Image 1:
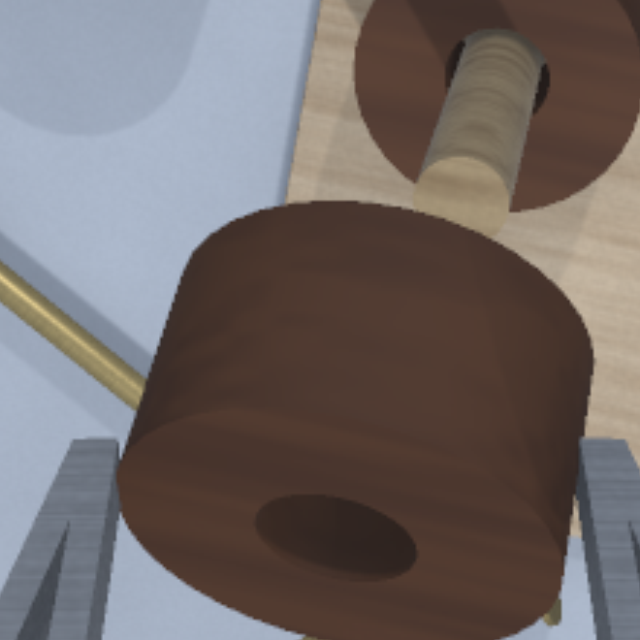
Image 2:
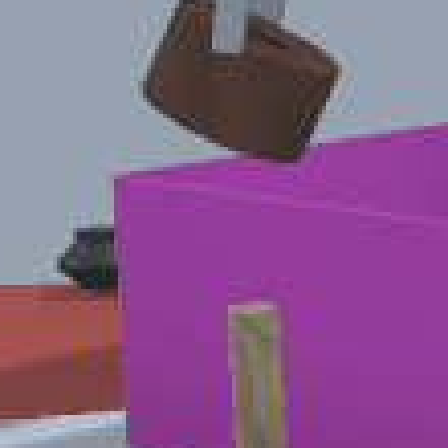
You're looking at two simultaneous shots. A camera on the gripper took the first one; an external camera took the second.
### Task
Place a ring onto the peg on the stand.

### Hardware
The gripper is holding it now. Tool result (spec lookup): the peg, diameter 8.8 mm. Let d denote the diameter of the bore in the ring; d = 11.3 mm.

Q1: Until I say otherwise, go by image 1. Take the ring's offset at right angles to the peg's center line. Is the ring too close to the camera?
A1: Yes.
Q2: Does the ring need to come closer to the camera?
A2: No.
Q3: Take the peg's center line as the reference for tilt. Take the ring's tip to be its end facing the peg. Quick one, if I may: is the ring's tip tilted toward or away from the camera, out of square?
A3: Toward
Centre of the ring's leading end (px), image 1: [384, 333]
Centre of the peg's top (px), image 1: [461, 201]
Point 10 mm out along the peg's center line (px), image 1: [448, 247]
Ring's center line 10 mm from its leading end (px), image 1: [356, 449]
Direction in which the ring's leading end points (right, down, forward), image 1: [0.21, -0.72, 0.67]
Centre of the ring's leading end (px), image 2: [221, 123]
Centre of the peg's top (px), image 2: [252, 308]
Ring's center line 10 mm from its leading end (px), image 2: [243, 72]
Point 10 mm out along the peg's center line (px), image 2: [249, 251]
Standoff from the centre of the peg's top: 33 mm
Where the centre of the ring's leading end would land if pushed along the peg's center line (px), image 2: [231, 311]
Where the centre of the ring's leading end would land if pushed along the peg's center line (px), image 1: [439, 165]
